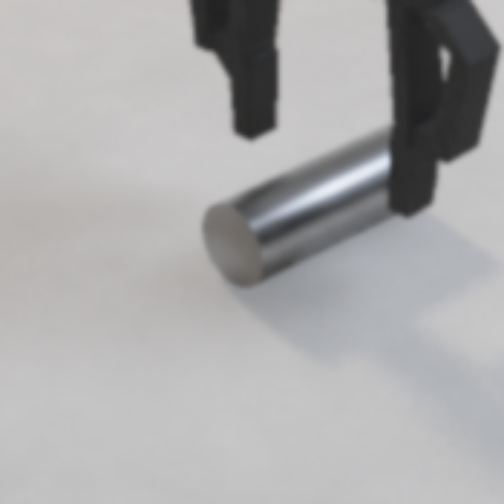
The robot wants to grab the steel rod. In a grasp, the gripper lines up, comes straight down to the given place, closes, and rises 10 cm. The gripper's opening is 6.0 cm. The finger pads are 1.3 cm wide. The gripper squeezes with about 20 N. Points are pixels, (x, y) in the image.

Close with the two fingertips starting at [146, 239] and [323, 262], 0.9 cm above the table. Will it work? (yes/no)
no
